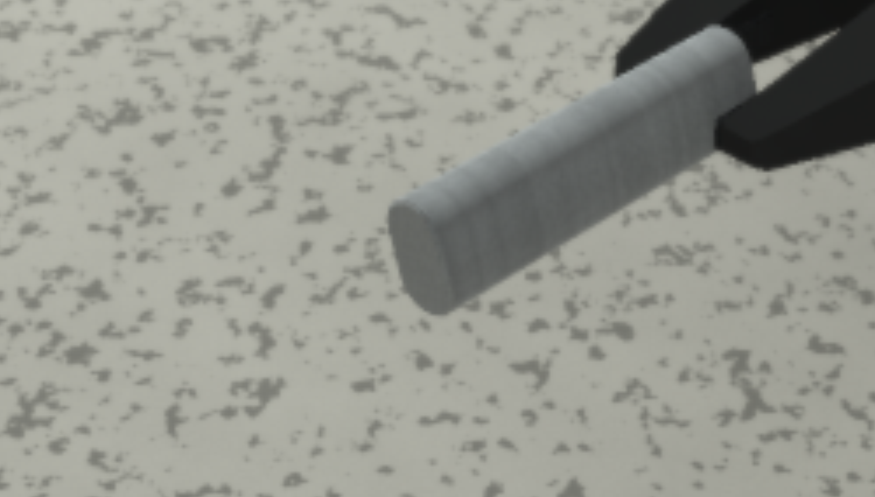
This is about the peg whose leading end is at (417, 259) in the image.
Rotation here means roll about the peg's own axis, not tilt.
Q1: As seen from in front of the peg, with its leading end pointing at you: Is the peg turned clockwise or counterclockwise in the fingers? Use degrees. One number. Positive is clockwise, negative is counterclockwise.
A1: -18
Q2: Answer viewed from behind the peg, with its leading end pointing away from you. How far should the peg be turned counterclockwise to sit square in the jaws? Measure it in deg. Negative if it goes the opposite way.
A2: 18
